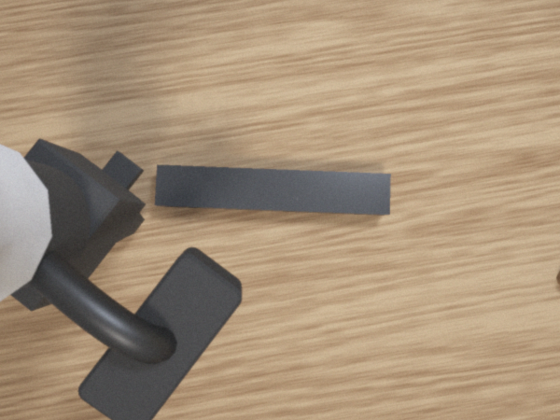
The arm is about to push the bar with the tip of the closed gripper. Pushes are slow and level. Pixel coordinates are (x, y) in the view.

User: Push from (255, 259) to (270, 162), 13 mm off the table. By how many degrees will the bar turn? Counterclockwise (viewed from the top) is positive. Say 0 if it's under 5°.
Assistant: -24
